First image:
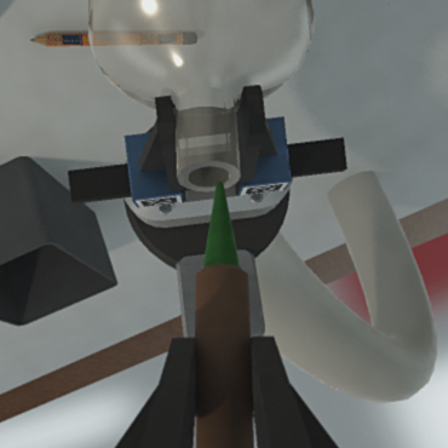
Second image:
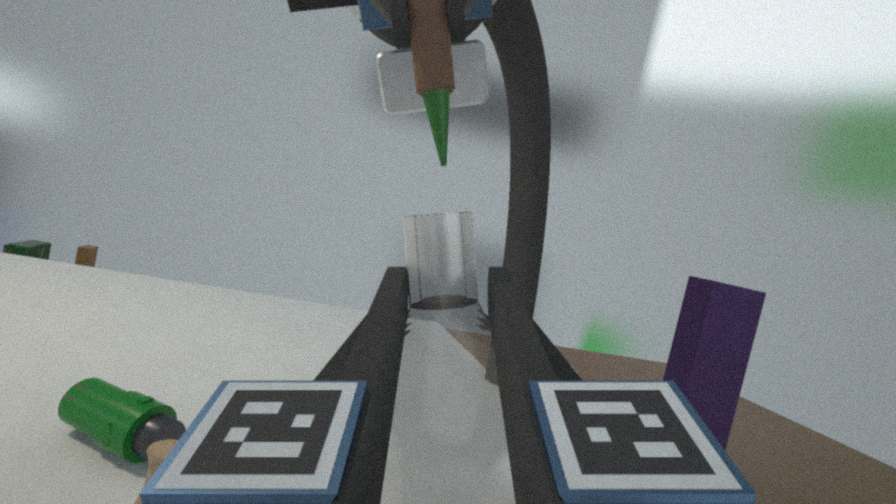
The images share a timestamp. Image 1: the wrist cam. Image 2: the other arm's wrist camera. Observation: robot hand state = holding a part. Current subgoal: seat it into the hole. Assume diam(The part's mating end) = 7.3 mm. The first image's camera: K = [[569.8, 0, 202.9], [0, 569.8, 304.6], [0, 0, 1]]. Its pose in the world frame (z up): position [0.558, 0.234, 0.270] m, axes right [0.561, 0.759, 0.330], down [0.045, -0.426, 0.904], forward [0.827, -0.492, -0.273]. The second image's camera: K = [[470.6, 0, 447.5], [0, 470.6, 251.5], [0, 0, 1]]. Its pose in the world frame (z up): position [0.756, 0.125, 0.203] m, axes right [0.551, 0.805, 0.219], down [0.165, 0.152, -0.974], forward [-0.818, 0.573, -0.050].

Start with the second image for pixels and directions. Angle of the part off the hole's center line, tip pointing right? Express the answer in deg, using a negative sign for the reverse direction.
+2

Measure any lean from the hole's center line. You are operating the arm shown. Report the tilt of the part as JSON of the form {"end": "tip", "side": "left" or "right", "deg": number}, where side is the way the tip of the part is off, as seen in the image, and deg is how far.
{"end": "tip", "side": "right", "deg": 2}

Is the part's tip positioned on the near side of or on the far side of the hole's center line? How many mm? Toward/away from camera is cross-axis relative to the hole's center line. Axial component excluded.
far side, 20.7 mm

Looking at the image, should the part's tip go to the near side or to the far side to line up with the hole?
near side
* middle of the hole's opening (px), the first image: (208, 177)
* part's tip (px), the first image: (219, 183)
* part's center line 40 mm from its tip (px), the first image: (223, 385)
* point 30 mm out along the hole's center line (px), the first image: (215, 297)
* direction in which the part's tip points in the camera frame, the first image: [-0.01, -0.96, 0.28]
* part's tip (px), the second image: (443, 166)
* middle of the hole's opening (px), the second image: (437, 214)
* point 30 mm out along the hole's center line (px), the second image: (427, 72)
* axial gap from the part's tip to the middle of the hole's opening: 12.6 mm
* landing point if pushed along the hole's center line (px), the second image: (447, 214)
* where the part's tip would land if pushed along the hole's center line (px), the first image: (216, 127)

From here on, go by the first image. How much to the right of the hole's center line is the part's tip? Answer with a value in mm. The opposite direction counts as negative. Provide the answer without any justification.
+2.3

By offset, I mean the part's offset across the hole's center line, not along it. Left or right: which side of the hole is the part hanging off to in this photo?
right
